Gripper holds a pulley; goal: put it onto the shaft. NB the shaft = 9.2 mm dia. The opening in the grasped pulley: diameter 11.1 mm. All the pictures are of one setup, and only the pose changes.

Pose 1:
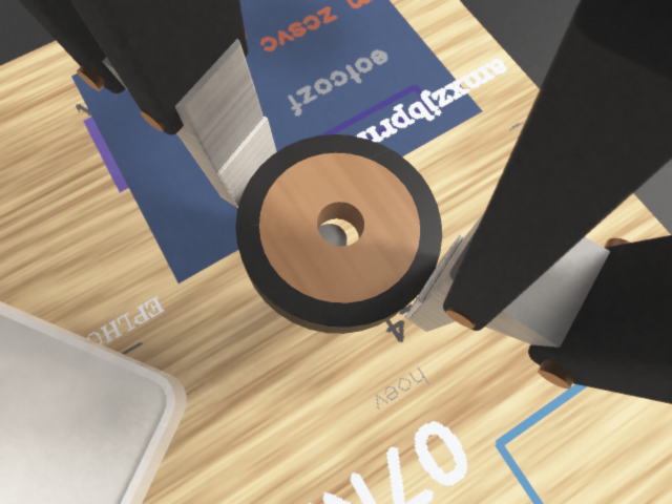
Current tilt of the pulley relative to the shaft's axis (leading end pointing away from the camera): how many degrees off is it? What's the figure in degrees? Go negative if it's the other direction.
-1
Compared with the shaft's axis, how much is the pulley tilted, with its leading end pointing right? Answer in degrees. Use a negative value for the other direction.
-5
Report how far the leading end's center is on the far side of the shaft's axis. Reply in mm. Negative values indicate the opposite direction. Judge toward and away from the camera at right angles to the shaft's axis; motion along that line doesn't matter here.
-1
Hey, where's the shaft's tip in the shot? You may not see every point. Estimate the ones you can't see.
(329, 239)
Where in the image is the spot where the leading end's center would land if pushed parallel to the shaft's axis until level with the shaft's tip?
(337, 242)

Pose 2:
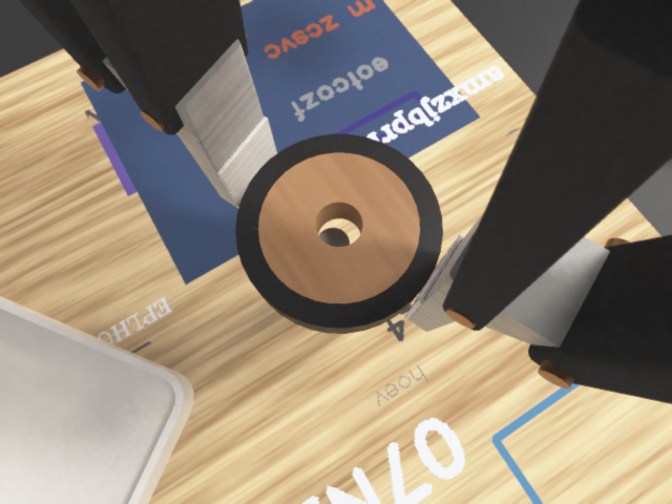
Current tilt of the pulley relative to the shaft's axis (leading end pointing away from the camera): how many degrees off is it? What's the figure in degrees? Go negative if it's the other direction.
0
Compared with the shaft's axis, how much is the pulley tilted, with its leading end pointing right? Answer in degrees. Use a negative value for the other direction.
0
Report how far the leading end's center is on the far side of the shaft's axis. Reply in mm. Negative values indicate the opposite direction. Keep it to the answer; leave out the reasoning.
-2
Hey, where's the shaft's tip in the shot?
(332, 243)
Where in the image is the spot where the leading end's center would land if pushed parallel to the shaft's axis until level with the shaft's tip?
(339, 248)

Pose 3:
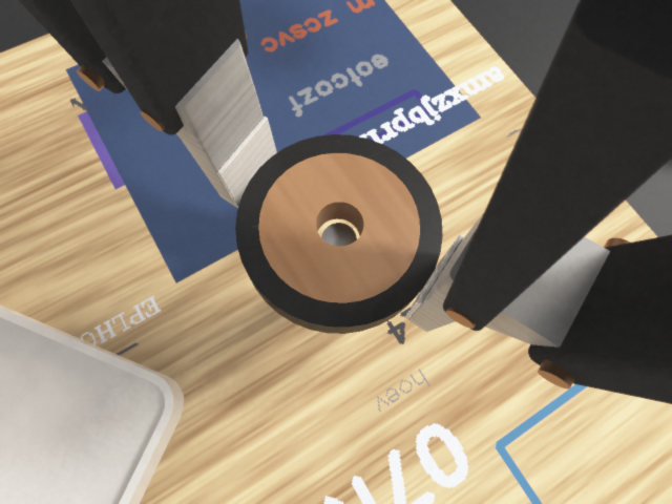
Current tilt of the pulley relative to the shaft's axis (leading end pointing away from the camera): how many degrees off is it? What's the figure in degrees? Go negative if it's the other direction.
0
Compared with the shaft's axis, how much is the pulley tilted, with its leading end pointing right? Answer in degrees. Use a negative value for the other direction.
0
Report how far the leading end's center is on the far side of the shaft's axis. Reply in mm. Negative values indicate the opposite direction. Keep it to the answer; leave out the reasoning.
-1
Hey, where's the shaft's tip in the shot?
(339, 239)
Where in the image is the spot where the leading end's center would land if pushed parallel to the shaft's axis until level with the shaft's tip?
(337, 241)

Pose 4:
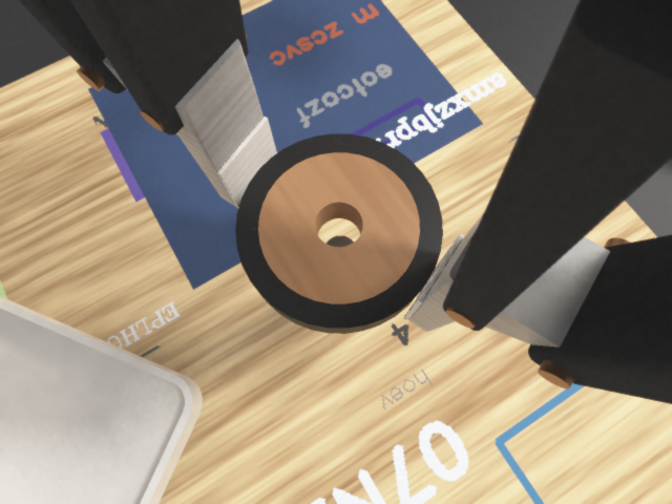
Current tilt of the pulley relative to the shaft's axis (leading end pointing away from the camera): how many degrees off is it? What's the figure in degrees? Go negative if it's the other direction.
0
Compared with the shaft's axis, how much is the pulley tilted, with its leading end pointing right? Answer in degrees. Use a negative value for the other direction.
0
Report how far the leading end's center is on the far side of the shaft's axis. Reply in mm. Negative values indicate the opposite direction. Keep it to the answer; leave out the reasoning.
0
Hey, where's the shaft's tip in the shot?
(340, 251)
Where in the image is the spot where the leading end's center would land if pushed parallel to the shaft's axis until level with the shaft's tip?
(339, 251)

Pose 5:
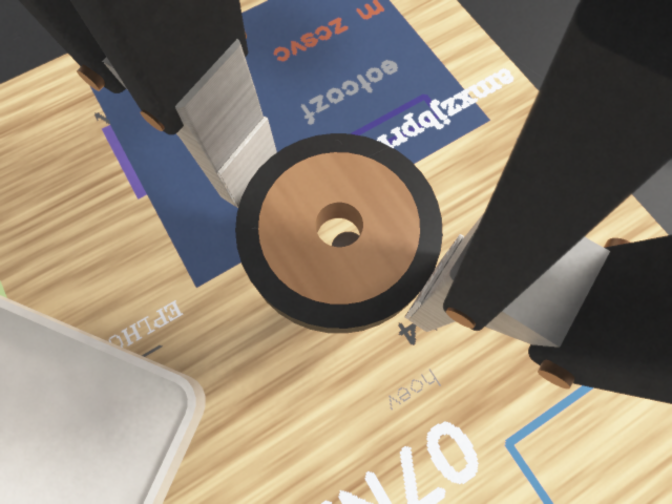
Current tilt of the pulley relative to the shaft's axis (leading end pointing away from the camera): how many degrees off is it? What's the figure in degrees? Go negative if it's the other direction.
+1
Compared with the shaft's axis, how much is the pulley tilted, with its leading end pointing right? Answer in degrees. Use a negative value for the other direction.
-1
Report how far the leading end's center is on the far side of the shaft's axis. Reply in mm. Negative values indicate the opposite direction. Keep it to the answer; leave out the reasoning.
0
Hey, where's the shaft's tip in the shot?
(348, 247)
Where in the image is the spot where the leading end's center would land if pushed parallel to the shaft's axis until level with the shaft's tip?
(338, 248)

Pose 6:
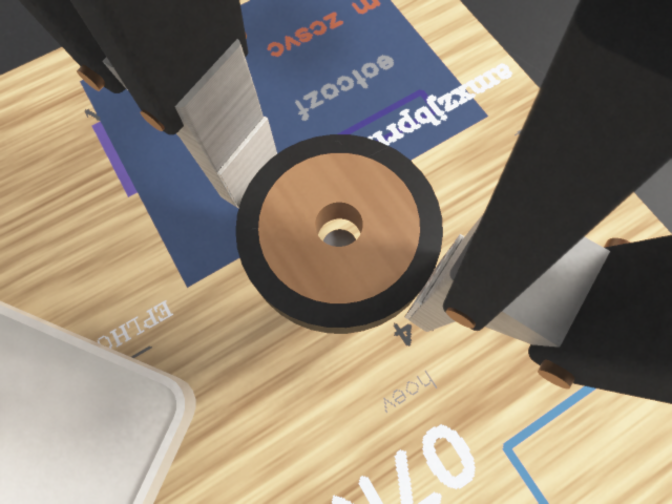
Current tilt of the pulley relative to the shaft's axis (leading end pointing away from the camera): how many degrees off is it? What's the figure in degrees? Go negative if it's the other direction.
0
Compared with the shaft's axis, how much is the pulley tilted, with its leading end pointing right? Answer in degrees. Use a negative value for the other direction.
0
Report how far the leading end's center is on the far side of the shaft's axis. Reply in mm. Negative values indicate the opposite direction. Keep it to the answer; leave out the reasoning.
0
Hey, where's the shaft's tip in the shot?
(339, 245)
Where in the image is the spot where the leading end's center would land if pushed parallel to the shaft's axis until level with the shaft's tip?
(339, 244)

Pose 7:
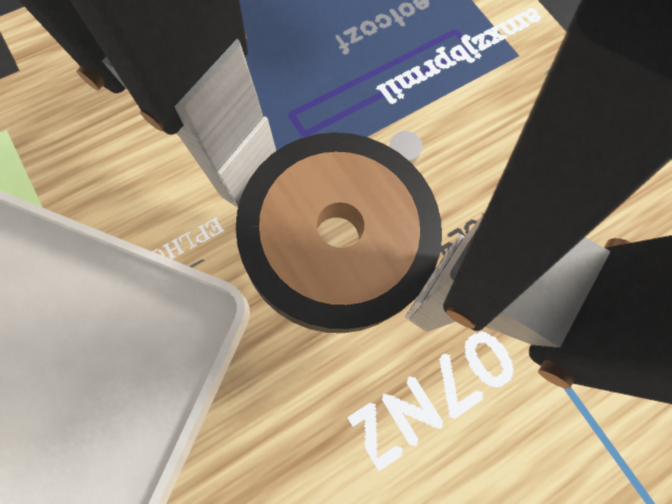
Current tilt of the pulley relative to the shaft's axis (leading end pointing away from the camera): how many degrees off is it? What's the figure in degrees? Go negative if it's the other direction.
0
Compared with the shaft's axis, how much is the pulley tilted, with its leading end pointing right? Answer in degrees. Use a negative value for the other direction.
-3
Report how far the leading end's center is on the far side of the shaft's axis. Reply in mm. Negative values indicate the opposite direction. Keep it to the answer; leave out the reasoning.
-33
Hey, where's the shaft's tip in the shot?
(406, 145)
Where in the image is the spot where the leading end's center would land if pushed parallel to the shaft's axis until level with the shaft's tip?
(336, 241)

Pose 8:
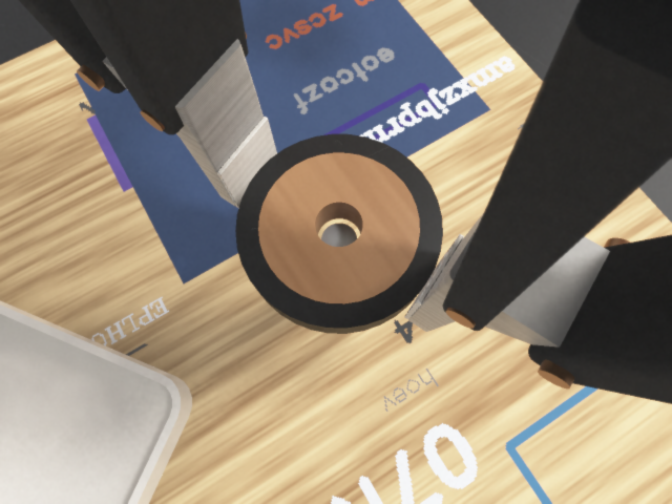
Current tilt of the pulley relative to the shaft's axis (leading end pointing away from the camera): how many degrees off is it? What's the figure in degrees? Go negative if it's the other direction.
0
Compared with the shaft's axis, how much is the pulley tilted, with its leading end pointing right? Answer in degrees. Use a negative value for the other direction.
0
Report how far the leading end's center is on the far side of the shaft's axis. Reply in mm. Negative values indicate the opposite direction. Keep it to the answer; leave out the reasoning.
0
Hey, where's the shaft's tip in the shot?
(339, 239)
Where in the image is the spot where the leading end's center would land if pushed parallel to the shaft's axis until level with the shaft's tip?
(339, 239)
